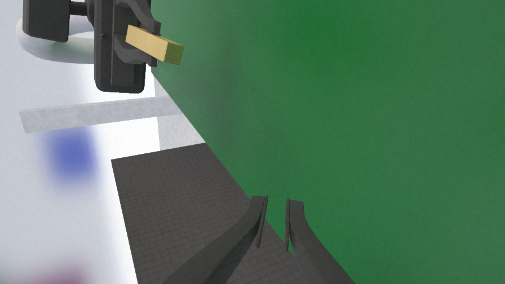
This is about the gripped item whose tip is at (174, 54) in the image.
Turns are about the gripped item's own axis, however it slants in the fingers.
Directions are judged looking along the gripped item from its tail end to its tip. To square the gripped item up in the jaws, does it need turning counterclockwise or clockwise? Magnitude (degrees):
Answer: Clockwise, 8°
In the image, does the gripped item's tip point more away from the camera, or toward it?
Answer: Toward
